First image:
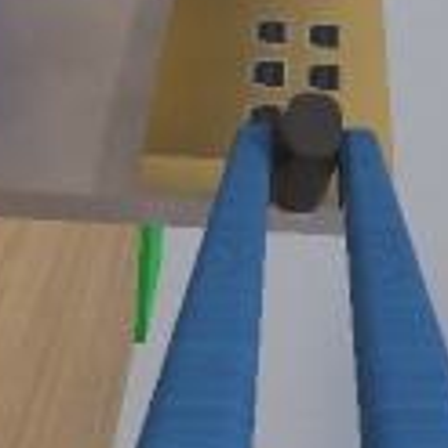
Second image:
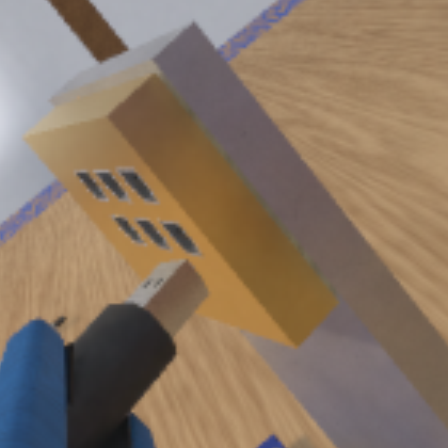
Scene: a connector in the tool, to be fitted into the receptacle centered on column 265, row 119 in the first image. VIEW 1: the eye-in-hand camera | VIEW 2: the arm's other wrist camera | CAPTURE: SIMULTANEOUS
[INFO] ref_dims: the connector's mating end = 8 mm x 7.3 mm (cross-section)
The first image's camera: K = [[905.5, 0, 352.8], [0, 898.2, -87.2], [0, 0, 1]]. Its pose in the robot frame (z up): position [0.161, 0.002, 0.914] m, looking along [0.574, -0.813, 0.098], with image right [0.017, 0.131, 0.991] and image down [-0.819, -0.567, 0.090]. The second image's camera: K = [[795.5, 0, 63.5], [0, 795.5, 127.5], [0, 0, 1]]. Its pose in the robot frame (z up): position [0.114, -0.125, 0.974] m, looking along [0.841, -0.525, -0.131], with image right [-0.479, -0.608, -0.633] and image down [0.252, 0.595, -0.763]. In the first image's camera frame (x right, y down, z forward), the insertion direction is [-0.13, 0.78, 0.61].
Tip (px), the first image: [290, 202]
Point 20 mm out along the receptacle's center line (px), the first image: [271, 64]
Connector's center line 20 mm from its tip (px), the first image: [301, 164]
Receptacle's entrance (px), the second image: [181, 238]
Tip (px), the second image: [187, 276]
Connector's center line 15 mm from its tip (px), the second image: [130, 342]
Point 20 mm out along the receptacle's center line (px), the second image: [113, 305]
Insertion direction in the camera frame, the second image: [0.72, -0.64, 0.26]
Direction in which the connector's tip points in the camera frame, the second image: [0.66, -0.58, 0.47]
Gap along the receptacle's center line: 13.0 mm
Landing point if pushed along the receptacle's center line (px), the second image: [240, 223]
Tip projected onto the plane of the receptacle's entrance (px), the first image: [285, 236]
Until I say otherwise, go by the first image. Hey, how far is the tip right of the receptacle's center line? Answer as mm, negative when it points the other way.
8.2
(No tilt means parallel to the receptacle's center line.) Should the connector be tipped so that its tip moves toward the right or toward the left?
Its tip should move toward the right.
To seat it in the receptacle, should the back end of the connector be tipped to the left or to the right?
left
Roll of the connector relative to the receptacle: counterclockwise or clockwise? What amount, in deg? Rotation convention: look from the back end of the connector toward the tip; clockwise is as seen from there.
Can't tell exactly from this view: probably between 27° clockwise and 7° counterclockwise. A closer look or another angle would help.
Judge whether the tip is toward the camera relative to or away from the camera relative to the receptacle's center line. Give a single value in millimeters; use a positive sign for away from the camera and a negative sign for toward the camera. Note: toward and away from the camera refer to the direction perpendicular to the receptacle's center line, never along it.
-31.9
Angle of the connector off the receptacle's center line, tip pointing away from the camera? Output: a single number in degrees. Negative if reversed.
13
